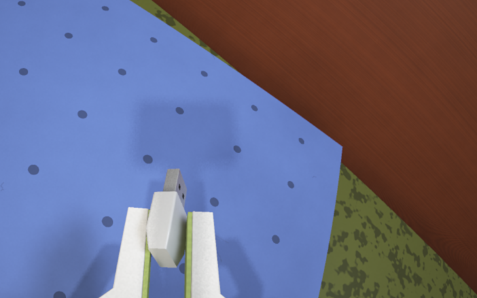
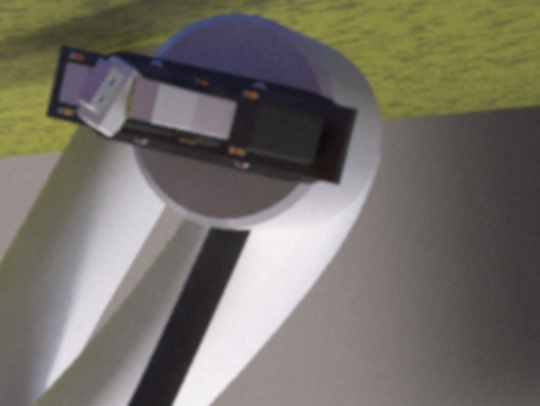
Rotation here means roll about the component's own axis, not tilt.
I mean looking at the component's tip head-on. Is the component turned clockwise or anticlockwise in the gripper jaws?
clockwise

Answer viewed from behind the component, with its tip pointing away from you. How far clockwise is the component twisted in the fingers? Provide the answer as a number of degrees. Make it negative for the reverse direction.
-17

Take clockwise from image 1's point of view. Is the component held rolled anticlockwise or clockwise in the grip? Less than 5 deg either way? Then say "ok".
anticlockwise

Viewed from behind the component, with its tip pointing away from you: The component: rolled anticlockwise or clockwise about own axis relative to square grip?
anticlockwise
